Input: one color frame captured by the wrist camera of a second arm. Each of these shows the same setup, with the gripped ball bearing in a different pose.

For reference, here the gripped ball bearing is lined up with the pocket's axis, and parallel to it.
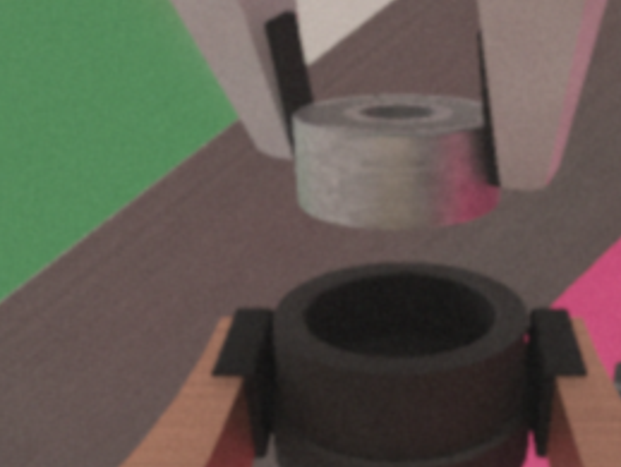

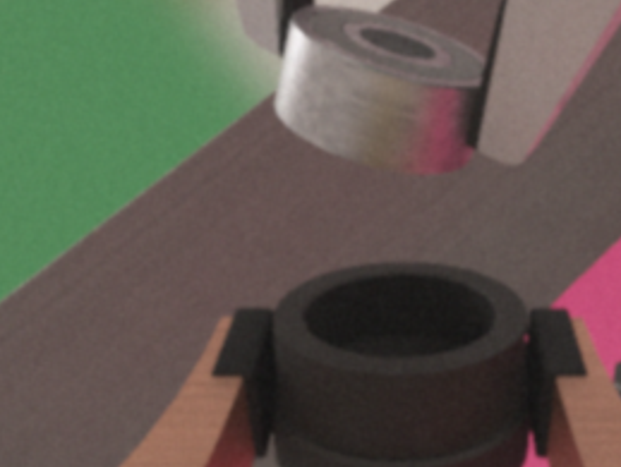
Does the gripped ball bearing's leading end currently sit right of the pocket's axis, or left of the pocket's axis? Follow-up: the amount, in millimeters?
Left, 3.4 mm

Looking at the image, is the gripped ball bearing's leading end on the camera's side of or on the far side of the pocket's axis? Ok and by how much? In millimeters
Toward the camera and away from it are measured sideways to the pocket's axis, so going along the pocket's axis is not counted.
Far side, 3.3 mm

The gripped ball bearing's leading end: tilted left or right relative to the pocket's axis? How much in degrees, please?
Left, 16 degrees
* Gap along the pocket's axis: 28.3 mm

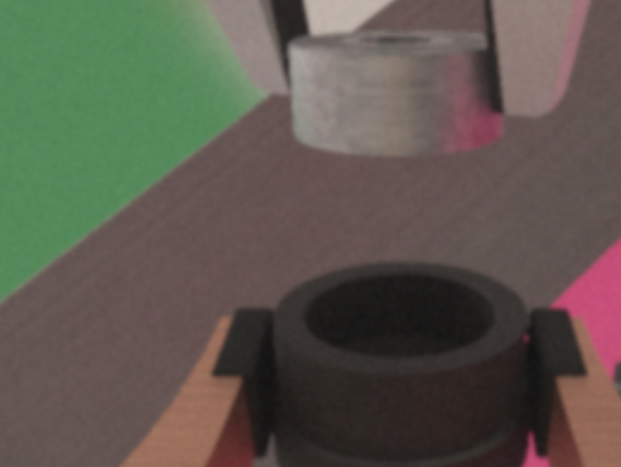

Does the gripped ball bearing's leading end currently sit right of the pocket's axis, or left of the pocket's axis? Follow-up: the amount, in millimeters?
Right, 0.1 mm

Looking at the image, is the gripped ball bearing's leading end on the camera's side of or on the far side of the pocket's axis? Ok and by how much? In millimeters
Camera's side, 0.1 mm

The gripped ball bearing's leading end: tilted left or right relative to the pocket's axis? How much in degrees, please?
0 degrees
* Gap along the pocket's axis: 28.3 mm

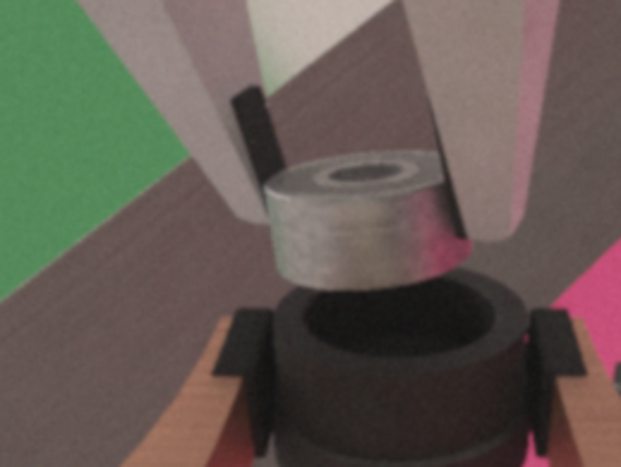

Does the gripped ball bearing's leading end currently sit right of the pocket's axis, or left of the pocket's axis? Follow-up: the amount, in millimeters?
Left, 3.8 mm

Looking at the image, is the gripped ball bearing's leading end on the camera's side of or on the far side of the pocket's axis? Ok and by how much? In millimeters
Camera's side, 0.4 mm

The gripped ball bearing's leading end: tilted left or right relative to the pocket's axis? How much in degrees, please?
Right, 5 degrees
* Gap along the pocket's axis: 9.8 mm

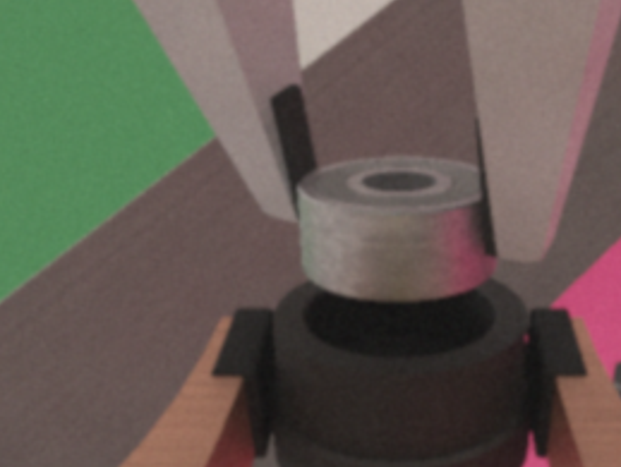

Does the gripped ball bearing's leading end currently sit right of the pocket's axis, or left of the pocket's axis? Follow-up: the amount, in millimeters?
0.0 mm

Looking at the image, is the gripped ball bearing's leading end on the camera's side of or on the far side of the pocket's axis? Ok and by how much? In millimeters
0.0 mm

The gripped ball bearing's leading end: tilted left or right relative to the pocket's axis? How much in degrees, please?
0 degrees
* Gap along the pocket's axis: 8.3 mm

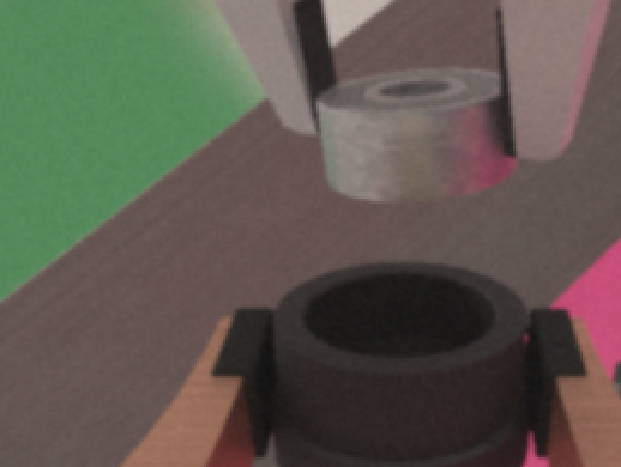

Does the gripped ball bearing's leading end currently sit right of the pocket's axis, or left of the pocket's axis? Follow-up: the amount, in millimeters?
Right, 3.4 mm

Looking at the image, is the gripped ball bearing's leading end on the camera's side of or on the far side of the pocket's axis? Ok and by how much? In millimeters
Far side, 7.8 mm

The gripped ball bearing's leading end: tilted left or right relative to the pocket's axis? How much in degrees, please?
Right, 5 degrees
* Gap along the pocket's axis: 20.6 mm

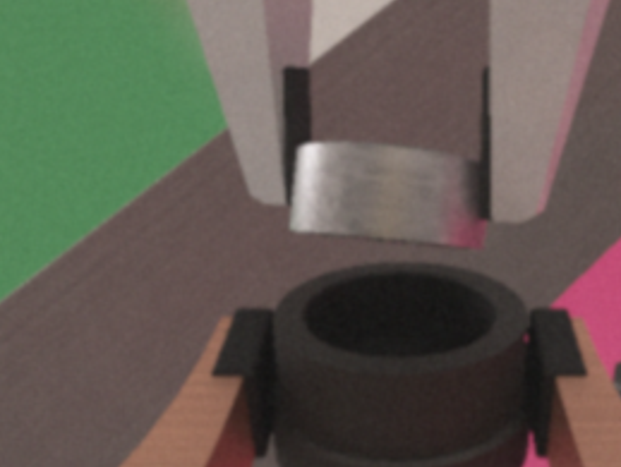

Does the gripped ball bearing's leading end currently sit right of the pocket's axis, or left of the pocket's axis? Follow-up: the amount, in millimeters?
Left, 1.9 mm

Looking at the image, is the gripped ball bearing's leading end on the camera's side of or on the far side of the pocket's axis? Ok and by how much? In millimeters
Far side, 1.0 mm

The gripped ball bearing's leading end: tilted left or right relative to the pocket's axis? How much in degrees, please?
Left, 6 degrees
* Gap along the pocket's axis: 11.1 mm

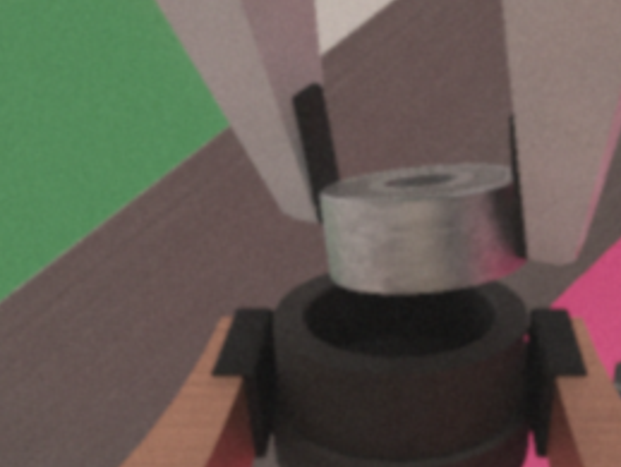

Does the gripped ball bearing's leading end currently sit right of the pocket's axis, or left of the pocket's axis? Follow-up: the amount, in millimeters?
Right, 4.3 mm

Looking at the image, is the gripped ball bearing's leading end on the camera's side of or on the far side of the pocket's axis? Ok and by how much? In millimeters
Camera's side, 2.2 mm

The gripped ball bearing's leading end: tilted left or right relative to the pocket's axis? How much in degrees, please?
Right, 5 degrees
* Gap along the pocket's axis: 8.8 mm
